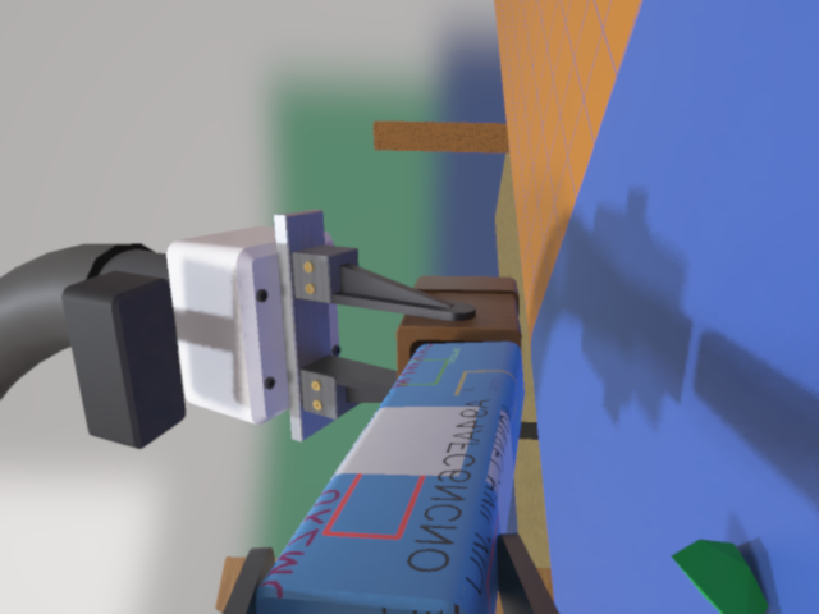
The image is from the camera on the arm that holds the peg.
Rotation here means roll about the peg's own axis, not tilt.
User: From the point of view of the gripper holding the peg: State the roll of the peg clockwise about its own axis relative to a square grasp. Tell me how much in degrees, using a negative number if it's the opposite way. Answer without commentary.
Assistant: -6

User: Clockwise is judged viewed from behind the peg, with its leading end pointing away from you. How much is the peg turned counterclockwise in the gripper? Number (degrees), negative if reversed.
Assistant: 6
